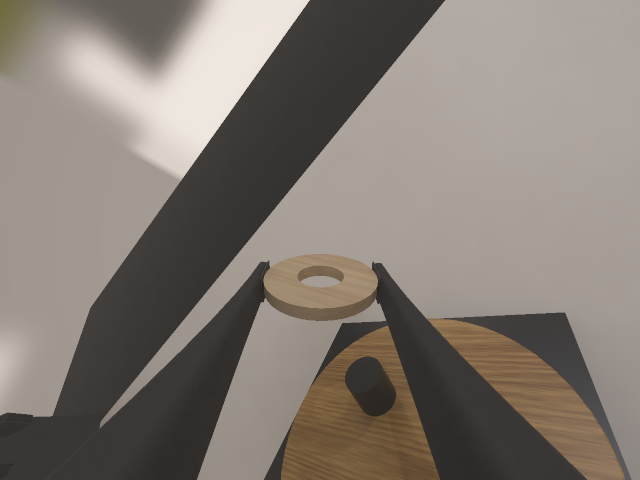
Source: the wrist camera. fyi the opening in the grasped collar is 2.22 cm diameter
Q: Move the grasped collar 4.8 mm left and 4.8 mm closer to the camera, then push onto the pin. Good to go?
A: Not yet. Tilt the grasped collar's back end 27 degrees left and 10 degrees farther from the camera, pivoting on its leading end. Then make that move, and push it straight on.
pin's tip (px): (362, 373)
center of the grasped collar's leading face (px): (320, 286)
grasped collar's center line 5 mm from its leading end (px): (320, 277)
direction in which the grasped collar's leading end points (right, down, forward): [-0.01, 0.94, 0.33]
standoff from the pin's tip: 52.4 mm
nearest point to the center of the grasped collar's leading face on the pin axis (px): (314, 295)
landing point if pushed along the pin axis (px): (366, 362)
